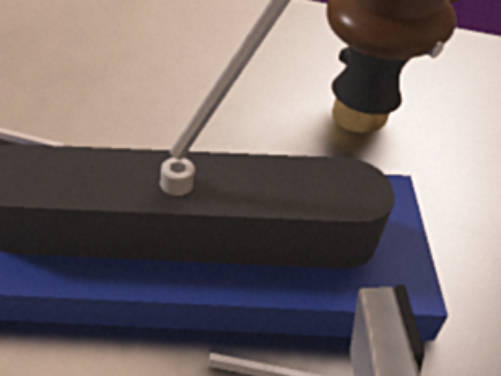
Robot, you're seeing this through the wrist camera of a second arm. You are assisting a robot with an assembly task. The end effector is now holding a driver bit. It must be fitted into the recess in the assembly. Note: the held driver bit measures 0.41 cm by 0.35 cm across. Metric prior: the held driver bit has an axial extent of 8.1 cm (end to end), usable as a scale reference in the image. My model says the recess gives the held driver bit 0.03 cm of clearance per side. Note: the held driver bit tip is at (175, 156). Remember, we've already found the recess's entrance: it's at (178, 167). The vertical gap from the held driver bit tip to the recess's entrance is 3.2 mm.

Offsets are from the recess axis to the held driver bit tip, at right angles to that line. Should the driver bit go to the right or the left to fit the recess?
It should go to the right.
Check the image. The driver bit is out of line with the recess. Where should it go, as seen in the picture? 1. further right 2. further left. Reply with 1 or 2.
1
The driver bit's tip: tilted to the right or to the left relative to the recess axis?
Left
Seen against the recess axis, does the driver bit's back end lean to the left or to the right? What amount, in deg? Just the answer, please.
28.4° right
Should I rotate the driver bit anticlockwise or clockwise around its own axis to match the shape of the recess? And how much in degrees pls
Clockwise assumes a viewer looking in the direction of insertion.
Hard to tell from this view: somewhere between 18.0° clockwise and 20.0° anticlockwise. I'd look again from closer, or from another side.
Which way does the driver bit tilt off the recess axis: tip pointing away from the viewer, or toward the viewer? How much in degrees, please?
19.7° toward
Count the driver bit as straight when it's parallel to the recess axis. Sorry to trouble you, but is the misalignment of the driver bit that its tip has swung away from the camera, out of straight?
No
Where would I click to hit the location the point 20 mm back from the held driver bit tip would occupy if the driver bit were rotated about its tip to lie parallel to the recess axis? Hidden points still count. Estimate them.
(181, 90)
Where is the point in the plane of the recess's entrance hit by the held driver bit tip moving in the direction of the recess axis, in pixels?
(174, 166)
